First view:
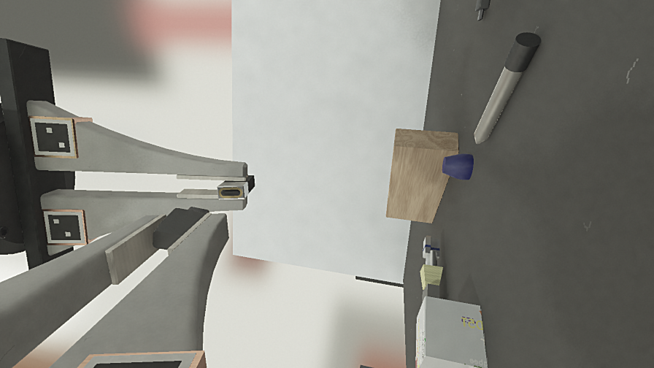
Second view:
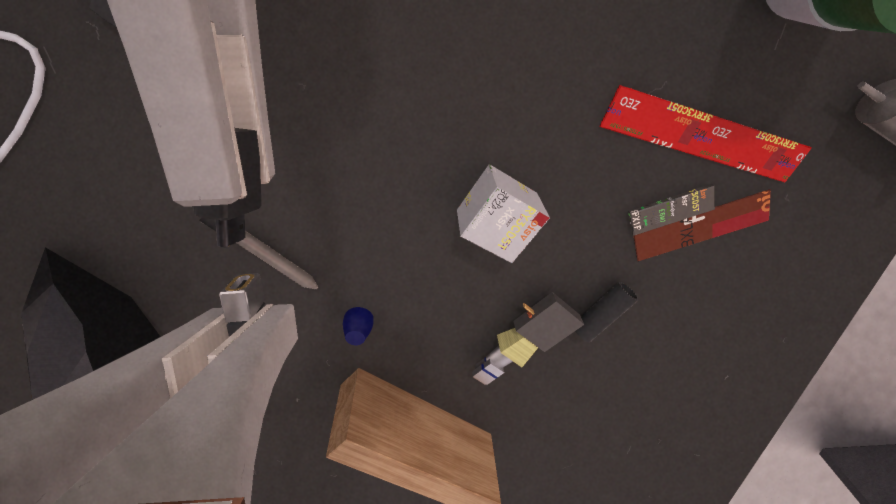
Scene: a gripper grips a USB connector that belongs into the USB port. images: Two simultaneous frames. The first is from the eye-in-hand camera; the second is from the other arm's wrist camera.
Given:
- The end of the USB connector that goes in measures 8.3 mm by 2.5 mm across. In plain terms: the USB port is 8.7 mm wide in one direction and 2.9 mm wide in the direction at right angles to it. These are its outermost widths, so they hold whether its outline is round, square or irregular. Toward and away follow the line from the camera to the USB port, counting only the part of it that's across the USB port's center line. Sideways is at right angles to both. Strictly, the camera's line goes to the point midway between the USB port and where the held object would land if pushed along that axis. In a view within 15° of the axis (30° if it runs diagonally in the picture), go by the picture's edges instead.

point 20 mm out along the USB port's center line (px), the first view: [215, 206]
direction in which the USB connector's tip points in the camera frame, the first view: [-0.02, -0.37, 0.93]
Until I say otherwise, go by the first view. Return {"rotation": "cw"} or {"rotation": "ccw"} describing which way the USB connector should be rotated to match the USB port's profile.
{"rotation": "ccw"}
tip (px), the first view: [199, 210]
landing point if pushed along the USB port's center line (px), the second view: [243, 296]
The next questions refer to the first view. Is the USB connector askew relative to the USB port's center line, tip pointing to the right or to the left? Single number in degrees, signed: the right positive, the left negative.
0
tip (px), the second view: [231, 242]
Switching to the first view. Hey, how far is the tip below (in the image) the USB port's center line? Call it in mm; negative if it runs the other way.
3.9
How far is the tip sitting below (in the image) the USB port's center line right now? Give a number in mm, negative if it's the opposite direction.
3.9
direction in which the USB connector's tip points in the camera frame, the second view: [-0.11, 0.94, 0.31]
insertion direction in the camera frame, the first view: [-0.02, -0.23, 0.97]
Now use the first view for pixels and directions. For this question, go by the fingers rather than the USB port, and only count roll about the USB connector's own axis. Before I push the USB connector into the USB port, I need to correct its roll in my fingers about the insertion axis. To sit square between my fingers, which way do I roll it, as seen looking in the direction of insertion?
Counterclockwise
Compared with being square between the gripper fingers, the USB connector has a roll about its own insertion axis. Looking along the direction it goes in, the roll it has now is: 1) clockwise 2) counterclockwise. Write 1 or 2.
1
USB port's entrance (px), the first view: [230, 192]
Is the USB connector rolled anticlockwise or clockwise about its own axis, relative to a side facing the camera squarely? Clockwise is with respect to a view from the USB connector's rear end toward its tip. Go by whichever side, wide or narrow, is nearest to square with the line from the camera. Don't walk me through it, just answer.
anticlockwise
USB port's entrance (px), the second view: [240, 282]
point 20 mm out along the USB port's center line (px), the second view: [223, 204]
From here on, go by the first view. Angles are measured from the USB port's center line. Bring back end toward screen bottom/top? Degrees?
Toward screen top, 8°
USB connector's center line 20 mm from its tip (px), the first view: [178, 236]
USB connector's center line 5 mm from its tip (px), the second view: [230, 220]
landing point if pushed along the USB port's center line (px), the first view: [210, 201]
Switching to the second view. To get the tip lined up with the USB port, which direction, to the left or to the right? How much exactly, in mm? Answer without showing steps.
0.0 mm
